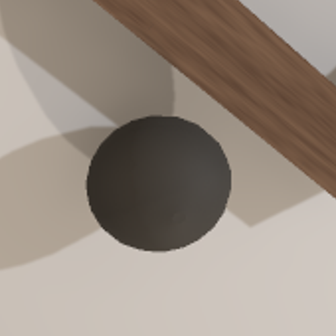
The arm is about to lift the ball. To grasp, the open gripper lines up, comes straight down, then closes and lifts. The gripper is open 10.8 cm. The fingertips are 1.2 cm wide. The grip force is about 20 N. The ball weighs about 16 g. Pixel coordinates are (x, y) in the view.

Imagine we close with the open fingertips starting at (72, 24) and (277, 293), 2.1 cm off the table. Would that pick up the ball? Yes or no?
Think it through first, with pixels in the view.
Way in: clear.
The fingers overlap it by 1.6 cm from their tips.
Width at the pads: 3.5 cm
Once gripped, the pads press on it about 15° from head-on.
Weight: about 16 g
Center of mass: (156, 184), 0.8 cm horizontally from the middle of where it's gripped
The pads can hold that.
Answer: Yes
